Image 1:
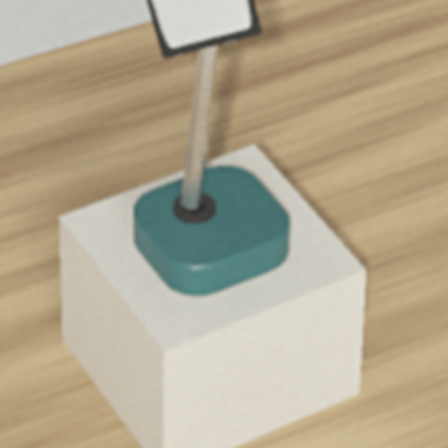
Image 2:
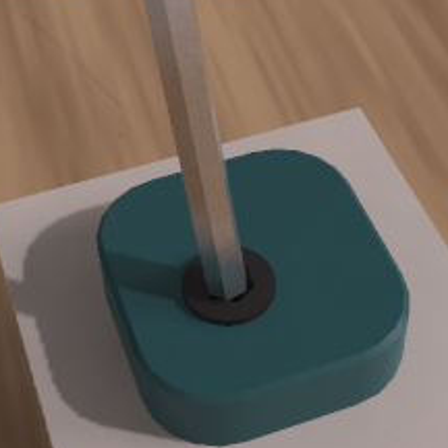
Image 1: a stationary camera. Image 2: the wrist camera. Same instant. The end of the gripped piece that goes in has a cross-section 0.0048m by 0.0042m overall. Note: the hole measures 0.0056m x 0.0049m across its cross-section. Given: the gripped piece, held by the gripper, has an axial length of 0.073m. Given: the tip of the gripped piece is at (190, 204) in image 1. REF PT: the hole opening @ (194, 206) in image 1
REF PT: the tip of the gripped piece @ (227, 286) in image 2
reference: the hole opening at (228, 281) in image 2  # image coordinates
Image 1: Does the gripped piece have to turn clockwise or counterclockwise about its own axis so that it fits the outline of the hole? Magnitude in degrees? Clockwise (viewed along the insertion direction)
counterclockwise, 21 degrees
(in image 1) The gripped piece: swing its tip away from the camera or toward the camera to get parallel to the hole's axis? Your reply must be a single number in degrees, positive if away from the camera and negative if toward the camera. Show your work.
If it were straight, the gripped piece would be seen about 48° from end-on
It's seen about 56° from end-on
Its top leans 56 - 48 = 8° away from the camera, so its tip points toward the camera
Answer: 8
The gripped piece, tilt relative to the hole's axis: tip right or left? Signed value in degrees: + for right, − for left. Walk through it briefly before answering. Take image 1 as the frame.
Tip at (190, 204)
30 mm back along its center line: (202, 101)
If it were straight, that would be at (190, 110)
The difference has a component of 11.2 px right
At about 4.16 px/mm, that's 11.2 / 4.16 = 2.7 mm
Its top leans asin(2.7 / 30) = 5° that way, so its tip points left
Answer: -5
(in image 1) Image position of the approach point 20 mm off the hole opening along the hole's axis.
(195, 143)
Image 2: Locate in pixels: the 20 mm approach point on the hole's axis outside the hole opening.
(223, 164)
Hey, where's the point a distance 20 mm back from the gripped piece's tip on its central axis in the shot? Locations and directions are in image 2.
(200, 154)
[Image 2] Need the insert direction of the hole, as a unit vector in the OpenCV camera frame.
[0.01, 0.69, 0.72]
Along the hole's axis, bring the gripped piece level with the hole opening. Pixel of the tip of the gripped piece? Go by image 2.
(227, 289)
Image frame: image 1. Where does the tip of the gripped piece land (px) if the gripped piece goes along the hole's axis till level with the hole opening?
(190, 206)
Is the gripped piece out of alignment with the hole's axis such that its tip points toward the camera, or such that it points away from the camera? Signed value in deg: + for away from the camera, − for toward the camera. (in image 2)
-7
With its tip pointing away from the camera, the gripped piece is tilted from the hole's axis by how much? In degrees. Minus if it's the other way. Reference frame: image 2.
-7
